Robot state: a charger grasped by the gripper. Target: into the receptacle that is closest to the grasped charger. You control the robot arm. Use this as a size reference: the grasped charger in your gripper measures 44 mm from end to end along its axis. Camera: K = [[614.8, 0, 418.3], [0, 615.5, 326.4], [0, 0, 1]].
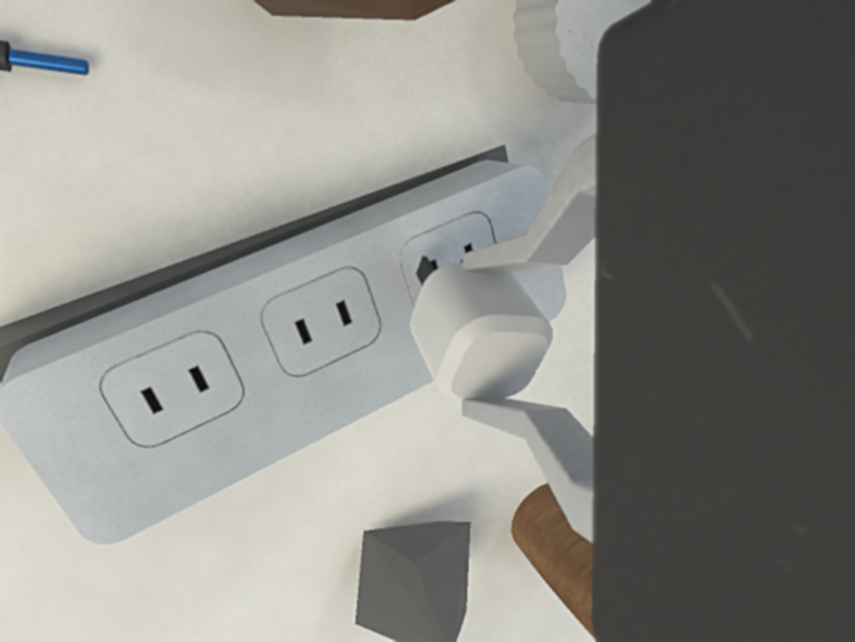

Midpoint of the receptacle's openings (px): x=452, y=263
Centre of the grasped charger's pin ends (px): x=440, y=266
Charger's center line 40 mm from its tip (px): x=493, y=356
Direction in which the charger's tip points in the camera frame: [-0.30, -0.63, 0.72]
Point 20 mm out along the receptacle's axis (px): x=486, y=279
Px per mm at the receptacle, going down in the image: 3.3
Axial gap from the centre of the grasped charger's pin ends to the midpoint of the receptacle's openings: 0.0047 m
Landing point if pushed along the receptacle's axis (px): x=433, y=262
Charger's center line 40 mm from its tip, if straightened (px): x=517, y=303
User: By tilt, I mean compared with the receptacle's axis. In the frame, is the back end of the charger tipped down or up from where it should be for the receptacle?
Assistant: down
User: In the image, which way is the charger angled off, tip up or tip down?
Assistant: Tip up
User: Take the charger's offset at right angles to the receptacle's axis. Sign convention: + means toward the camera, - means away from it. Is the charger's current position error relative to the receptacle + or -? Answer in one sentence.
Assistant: The error is +.
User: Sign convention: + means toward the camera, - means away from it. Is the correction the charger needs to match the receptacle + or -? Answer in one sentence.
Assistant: The correction is -.
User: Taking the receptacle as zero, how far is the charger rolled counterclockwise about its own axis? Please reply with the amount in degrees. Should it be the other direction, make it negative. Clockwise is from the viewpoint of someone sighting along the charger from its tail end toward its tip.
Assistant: -27
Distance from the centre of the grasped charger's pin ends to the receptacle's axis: 0.0067 m
